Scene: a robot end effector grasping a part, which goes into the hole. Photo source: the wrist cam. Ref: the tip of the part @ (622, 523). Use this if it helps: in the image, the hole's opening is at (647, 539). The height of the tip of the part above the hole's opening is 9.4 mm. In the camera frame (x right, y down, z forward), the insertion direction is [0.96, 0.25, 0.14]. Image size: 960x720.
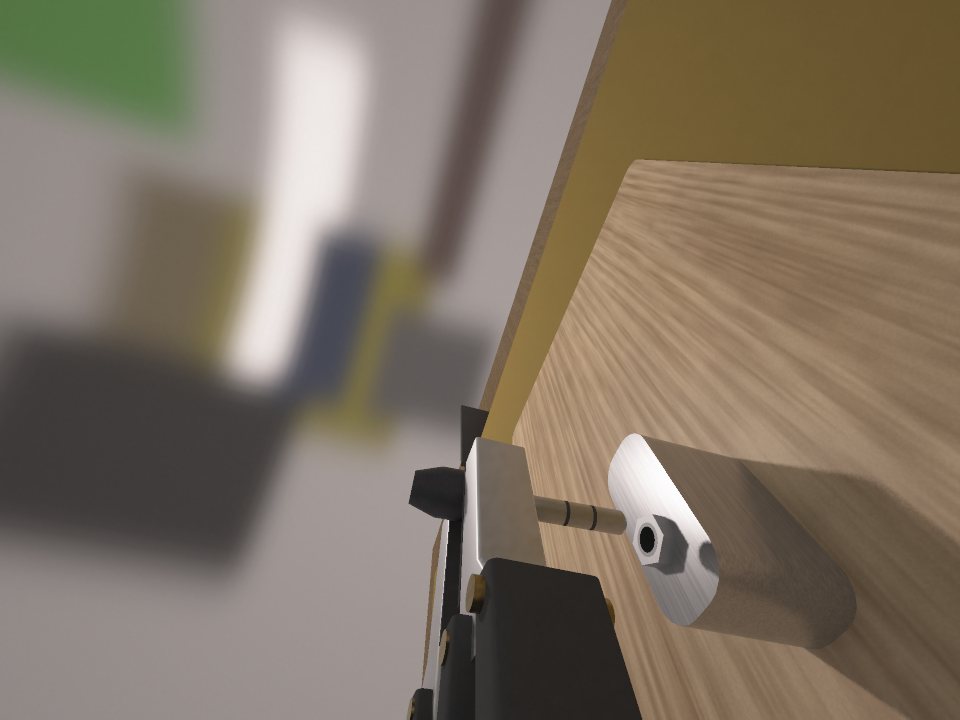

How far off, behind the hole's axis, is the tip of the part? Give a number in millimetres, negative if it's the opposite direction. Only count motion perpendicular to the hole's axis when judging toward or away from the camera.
-2.4
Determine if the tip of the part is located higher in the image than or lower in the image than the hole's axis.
Higher
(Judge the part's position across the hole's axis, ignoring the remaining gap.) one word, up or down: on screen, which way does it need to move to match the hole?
down
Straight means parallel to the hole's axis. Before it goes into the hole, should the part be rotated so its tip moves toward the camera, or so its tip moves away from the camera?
It should be rotated so its tip moves away from the camera.
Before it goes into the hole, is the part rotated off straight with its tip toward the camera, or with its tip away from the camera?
It's rotated with its tip toward the camera.
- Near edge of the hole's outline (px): (654, 541)
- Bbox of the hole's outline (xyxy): [639, 526, 654, 552]
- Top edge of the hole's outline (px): (647, 526)
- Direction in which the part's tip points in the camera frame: [0.97, 0.21, 0.10]
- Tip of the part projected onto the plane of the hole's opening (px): (653, 529)
